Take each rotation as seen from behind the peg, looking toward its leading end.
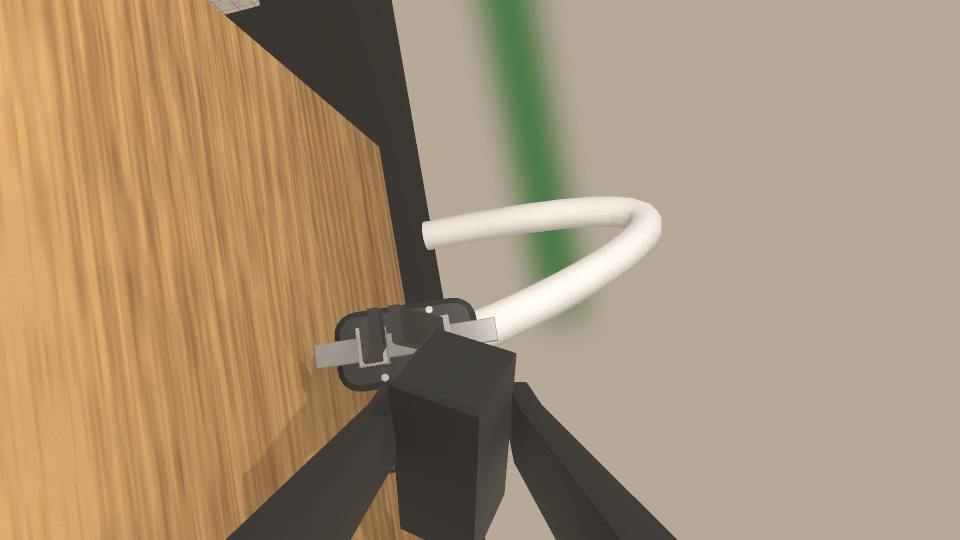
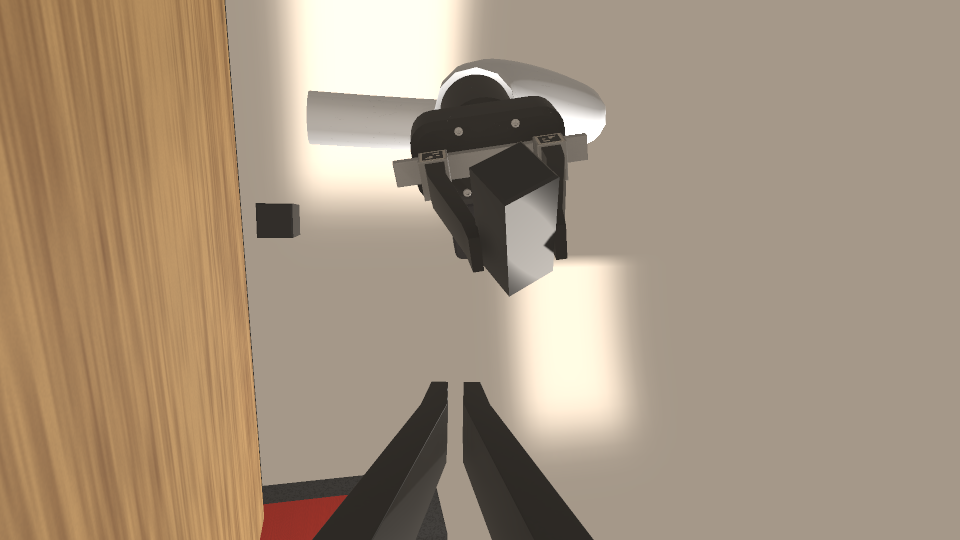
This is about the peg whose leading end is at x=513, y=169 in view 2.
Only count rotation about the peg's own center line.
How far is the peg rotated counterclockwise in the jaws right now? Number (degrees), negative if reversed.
-25
